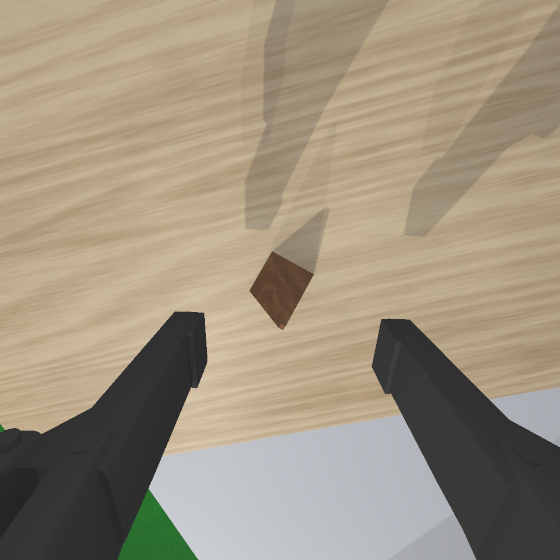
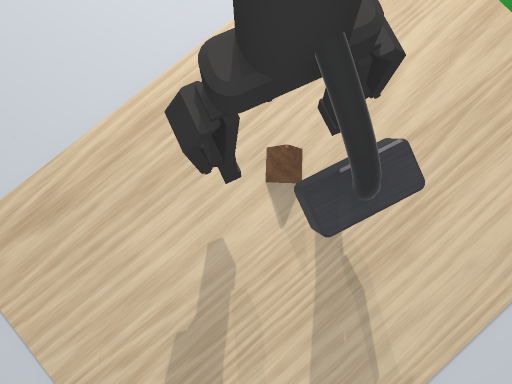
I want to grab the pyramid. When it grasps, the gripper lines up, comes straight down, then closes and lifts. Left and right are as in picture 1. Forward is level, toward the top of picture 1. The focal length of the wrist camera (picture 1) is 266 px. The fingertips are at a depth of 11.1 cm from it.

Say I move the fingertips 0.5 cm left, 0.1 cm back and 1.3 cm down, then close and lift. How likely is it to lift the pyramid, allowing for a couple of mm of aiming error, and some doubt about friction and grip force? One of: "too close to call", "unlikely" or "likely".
likely

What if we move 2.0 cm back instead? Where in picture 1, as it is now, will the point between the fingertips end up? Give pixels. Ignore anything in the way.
(290, 378)

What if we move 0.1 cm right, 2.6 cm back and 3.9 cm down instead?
(289, 339)

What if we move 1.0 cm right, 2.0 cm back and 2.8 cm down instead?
(307, 341)

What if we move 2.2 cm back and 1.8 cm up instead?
(291, 414)
